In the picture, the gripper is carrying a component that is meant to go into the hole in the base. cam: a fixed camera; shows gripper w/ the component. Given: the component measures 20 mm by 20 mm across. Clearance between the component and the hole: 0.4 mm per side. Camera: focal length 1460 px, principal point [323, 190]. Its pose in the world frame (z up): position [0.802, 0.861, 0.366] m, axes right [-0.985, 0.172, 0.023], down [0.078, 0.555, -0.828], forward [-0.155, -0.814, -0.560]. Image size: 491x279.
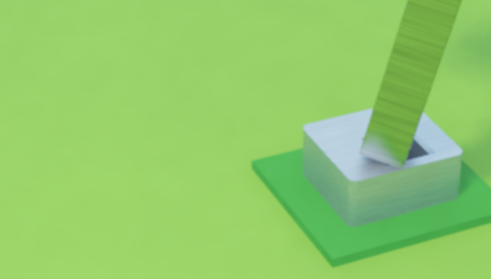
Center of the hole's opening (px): [398, 145]
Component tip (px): [385, 147]
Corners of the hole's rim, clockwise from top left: [365, 139], [407, 129], [430, 152], [388, 163]
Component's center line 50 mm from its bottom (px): [415, 57]
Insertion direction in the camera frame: [-0.02, 0.83, 0.56]
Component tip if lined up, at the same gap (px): [398, 139]
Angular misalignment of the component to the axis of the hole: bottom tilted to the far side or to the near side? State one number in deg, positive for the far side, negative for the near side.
9
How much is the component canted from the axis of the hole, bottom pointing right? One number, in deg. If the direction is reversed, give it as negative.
-12
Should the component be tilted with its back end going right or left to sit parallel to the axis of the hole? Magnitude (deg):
Left, 12°
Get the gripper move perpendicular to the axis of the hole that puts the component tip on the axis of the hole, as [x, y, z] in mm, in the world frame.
[-6.8, -5.6, 0.0]
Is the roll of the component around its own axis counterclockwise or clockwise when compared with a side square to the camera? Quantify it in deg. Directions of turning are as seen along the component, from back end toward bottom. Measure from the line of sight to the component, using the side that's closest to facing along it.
0°
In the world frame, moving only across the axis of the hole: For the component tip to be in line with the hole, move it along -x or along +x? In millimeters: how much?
-x, 6.8 mm
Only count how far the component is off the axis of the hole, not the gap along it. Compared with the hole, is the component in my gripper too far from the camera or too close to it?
It's too close to the camera.
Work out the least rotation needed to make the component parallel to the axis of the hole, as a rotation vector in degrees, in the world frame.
[11, 9, 0]
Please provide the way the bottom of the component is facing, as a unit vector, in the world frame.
[0.16, -0.19, -0.97]
